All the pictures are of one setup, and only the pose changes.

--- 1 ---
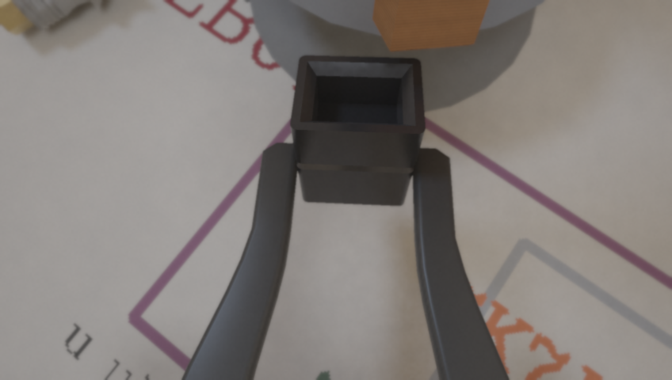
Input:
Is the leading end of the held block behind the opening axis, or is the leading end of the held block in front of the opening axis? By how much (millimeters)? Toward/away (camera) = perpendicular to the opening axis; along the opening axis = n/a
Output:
9 mm behind
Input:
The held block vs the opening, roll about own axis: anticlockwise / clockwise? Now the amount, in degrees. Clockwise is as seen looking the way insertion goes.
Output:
16 degrees anticlockwise

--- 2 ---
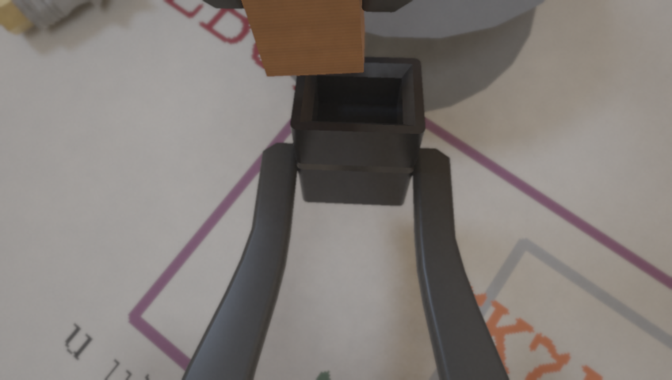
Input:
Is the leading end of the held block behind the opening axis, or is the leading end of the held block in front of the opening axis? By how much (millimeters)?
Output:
0 mm
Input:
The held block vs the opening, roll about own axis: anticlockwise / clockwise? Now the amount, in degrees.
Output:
0 degrees

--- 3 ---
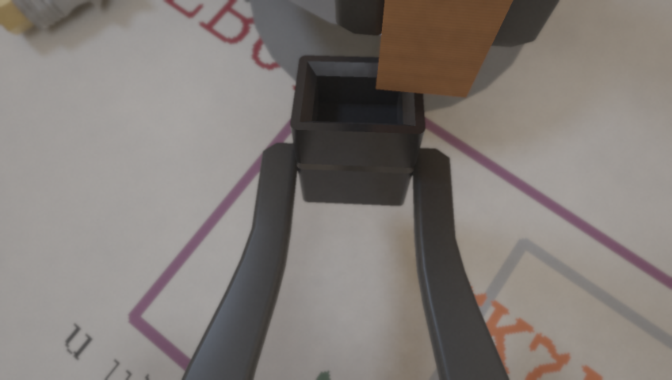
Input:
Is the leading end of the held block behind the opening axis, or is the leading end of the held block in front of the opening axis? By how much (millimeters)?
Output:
4 mm behind
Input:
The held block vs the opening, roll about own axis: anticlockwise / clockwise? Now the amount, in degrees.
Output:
5 degrees clockwise
